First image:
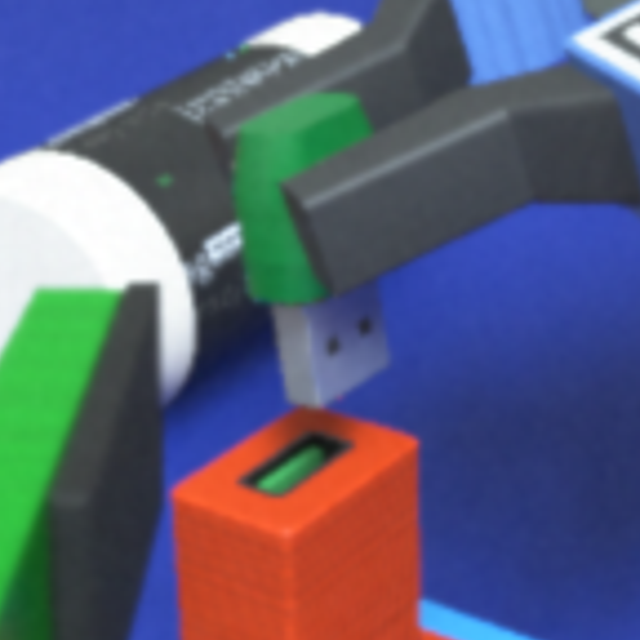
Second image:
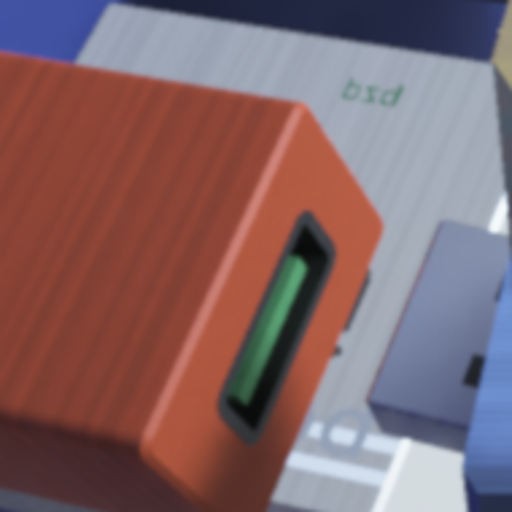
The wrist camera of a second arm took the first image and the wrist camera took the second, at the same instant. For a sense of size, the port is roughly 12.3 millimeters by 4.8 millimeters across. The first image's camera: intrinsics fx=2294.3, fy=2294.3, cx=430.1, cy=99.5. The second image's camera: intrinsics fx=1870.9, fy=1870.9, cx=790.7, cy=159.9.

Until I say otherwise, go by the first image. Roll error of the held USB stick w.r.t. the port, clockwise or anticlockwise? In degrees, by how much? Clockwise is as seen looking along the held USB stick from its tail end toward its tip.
2° clockwise
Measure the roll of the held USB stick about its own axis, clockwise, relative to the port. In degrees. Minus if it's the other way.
2
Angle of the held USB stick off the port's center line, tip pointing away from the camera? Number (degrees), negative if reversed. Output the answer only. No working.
-5
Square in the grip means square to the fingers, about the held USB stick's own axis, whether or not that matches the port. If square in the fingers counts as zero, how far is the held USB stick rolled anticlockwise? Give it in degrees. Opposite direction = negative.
27
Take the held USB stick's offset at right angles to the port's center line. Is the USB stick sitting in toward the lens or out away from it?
in
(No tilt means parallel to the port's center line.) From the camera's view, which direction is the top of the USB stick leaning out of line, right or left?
Left
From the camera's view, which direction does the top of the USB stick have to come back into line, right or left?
Right
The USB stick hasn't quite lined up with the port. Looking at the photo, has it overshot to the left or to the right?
It has overshot to the right.
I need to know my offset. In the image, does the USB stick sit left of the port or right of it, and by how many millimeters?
Right of it, 5 mm
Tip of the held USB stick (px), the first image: [339, 384]
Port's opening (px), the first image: [296, 463]
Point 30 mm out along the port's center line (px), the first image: [285, 205]
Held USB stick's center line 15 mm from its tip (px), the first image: [319, 249]
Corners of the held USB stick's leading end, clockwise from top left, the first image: [286, 403], [358, 359], [391, 365], [320, 410]
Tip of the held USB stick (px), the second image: [409, 323]
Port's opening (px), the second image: [279, 326]
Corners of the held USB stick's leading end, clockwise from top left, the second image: [440, 215], [452, 252], [378, 433], [362, 402]
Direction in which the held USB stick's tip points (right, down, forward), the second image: [-0.97, -0.23, 0.13]
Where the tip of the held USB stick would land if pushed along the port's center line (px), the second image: [239, 290]
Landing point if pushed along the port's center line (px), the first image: [342, 476]
